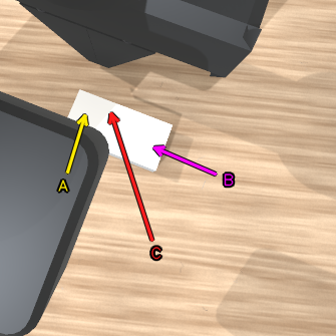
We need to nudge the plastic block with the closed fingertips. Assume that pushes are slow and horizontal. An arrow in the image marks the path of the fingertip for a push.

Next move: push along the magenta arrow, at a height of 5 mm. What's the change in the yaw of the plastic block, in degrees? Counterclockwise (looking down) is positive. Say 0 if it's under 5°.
0
